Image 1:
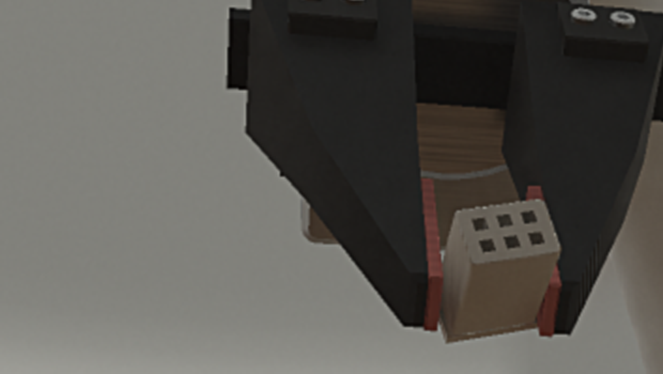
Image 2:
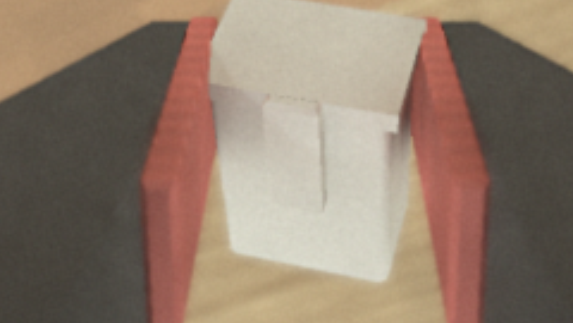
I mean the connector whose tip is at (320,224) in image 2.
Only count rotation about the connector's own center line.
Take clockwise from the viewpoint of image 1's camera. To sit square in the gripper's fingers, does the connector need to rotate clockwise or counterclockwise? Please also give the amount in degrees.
clockwise, 15°
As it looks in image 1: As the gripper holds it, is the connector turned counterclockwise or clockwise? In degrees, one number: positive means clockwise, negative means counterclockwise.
-15
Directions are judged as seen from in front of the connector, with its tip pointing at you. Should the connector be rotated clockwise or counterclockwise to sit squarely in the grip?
clockwise
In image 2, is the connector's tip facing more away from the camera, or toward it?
away
